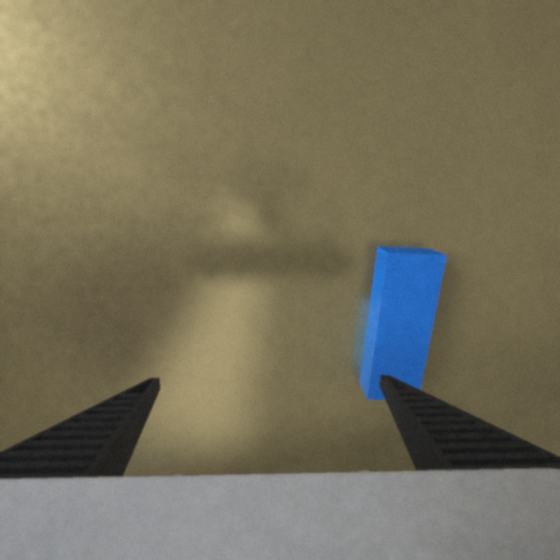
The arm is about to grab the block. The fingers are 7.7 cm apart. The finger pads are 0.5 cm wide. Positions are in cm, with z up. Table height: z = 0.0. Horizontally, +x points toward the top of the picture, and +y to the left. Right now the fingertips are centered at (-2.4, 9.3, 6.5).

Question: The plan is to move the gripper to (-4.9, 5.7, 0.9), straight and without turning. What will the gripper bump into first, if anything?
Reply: The block

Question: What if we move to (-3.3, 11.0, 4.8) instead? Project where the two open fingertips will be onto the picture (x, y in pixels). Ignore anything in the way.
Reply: (133, 377) and (324, 375)

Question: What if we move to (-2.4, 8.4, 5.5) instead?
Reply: (193, 367) and (395, 365)
